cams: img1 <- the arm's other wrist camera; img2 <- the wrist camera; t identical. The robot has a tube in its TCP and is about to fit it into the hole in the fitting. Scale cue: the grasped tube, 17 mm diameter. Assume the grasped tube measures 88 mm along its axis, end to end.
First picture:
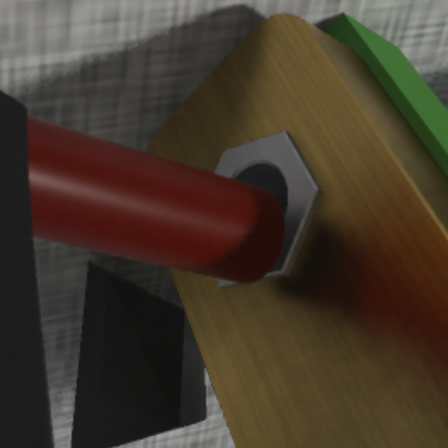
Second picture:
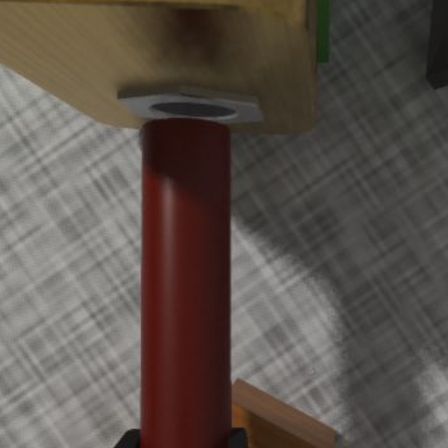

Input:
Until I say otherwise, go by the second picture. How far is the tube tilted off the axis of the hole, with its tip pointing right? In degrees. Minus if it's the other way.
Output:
-1
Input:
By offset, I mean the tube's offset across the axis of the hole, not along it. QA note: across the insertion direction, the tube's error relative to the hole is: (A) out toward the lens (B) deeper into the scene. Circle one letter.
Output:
A
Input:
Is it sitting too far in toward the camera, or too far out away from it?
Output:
Too far in toward the camera
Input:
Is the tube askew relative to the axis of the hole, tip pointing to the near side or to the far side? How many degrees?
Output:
Far side, 6°
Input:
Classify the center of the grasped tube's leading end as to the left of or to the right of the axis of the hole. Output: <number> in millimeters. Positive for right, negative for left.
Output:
-1.3
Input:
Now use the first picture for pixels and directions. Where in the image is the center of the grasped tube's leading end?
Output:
(247, 234)
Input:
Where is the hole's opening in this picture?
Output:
(250, 206)
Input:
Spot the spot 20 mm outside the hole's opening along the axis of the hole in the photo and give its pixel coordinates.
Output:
(175, 173)
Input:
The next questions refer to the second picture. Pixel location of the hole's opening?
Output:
(194, 111)
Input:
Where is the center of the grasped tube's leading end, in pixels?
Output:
(186, 130)
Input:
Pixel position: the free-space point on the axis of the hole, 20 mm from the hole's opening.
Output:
(191, 209)
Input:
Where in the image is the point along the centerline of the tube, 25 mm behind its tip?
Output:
(186, 258)
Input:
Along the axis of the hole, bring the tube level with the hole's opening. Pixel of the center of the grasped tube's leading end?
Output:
(187, 103)
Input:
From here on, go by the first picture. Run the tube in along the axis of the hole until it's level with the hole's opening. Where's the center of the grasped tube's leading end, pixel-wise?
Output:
(267, 242)
